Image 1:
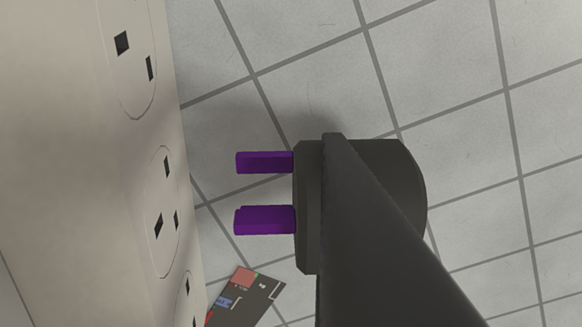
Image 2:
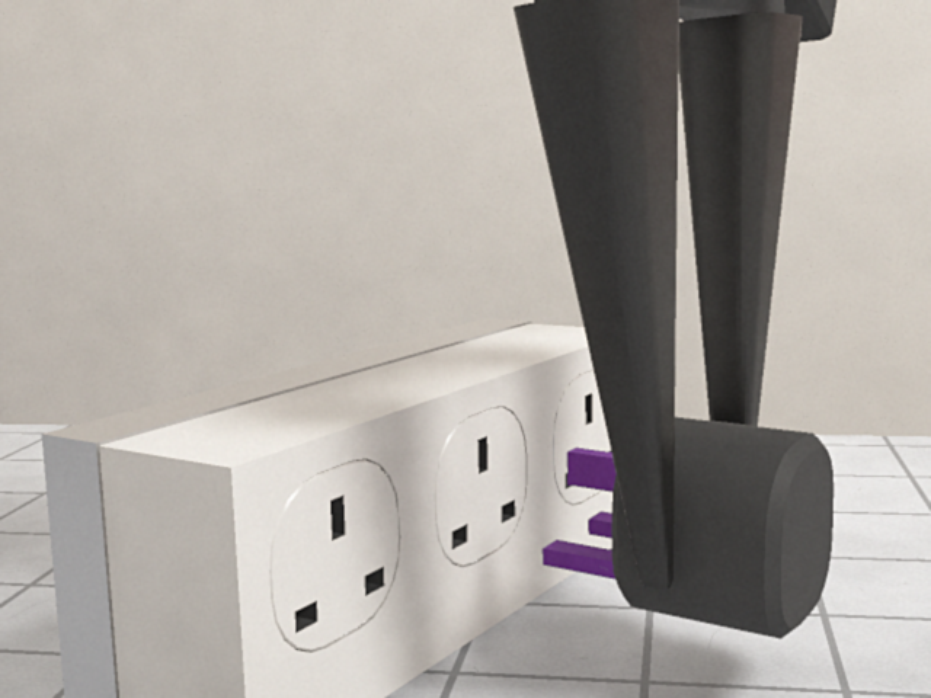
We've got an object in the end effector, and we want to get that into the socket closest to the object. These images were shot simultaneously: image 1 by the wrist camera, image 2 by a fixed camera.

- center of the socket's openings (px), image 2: (483,485)
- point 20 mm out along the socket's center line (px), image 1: (227,209)
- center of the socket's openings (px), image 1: (164,211)
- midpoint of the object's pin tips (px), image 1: (236,207)
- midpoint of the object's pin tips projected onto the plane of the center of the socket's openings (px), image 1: (164,208)
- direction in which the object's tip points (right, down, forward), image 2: [-0.84, -0.08, 0.54]
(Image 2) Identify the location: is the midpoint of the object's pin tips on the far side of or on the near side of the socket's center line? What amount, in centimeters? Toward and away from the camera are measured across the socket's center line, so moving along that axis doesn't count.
far side, 0.09 cm
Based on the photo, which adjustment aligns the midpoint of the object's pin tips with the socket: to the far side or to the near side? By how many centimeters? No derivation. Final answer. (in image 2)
near side, 0.09 cm
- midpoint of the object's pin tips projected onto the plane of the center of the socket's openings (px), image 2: (485,484)
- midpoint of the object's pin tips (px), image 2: (570,497)
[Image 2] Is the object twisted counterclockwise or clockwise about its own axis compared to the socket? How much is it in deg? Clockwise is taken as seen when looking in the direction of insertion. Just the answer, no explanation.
counterclockwise, 1°
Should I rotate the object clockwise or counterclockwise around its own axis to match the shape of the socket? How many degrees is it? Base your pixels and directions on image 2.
clockwise, 1°
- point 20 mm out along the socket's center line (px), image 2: (557,496)
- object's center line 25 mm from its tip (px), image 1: (313,205)
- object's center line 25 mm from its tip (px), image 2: (671,513)
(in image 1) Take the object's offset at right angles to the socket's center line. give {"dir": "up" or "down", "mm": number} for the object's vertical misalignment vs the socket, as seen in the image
{"dir": "up", "mm": 0.8}
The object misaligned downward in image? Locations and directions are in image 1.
No
